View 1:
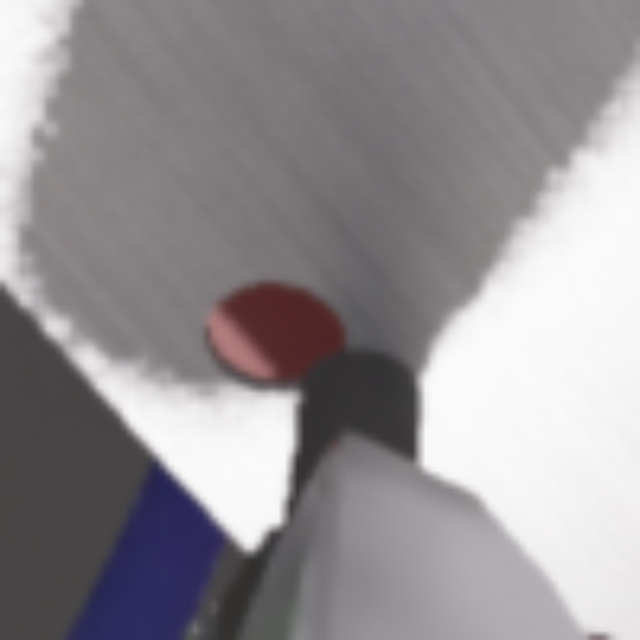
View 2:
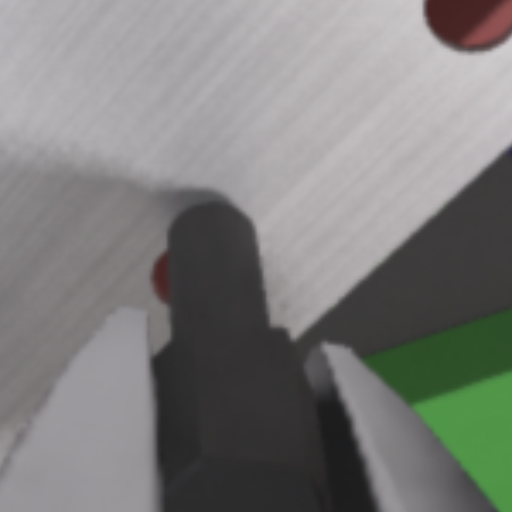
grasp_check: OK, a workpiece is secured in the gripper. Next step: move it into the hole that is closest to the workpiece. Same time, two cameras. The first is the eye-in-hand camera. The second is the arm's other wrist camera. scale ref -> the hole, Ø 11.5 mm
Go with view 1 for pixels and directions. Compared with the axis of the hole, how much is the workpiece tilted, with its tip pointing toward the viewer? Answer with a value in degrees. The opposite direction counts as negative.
0
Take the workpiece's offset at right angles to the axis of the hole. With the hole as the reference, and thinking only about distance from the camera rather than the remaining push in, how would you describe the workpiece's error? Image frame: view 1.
Further from the camera than the target
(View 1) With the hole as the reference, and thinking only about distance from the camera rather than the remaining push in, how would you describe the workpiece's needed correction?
Closer to the camera
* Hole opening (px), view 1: (276, 339)
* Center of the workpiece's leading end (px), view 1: (361, 399)
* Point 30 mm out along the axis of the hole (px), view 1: (238, 586)
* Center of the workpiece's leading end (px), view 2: (211, 239)
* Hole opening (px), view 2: (198, 277)
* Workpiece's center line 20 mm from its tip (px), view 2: (222, 354)
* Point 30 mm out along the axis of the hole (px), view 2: (210, 458)
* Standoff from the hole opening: 3.1 mm
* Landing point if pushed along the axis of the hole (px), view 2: (210, 224)
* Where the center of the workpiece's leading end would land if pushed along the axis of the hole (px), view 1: (363, 376)
